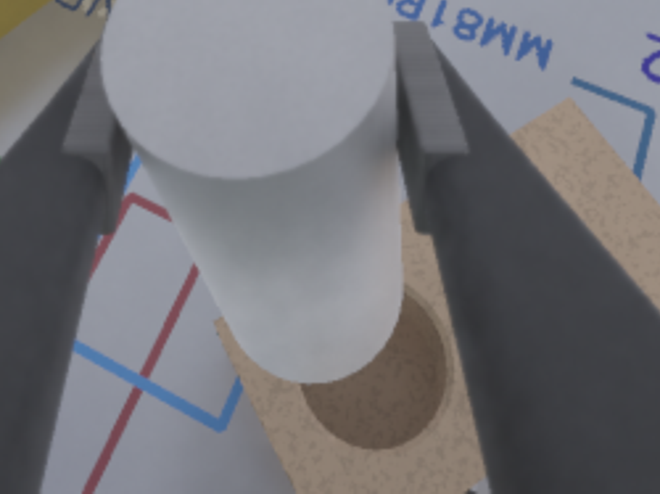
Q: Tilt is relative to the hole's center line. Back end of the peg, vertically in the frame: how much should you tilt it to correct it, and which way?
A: 4.6°, down
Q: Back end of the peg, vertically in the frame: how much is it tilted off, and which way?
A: 4.6°, up
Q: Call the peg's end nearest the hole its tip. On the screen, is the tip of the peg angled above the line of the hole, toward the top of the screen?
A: No
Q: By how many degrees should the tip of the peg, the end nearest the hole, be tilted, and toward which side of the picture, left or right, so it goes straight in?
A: 4.9° to the left
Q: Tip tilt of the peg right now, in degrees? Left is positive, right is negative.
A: -4.9°
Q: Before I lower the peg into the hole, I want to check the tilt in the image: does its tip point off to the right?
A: Yes
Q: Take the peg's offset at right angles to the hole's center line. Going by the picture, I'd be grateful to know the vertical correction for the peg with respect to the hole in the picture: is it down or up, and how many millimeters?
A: Down, 4.5 mm
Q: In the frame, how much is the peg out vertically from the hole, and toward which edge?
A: 4.5 mm, toward the top edge
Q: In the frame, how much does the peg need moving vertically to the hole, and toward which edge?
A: 4.5 mm, toward the bottom edge
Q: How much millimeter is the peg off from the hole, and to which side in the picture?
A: 12.1 mm to the left
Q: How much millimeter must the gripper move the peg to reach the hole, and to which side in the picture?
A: 12.1 mm to the right
